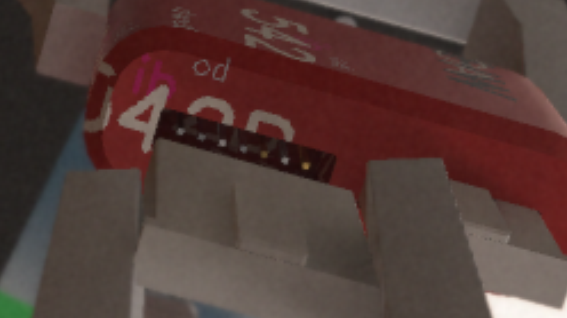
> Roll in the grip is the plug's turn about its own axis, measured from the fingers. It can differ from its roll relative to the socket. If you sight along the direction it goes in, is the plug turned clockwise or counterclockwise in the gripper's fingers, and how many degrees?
Clockwise, 19 degrees

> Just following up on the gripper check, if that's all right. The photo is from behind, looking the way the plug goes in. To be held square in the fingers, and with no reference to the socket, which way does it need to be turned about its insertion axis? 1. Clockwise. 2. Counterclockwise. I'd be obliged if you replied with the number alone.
2

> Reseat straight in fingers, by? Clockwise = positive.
-19°

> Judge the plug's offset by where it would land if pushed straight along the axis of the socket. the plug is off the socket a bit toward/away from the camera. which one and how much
toward, 4 mm

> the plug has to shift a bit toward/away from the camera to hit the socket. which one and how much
away, 4 mm

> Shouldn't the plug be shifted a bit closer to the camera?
No
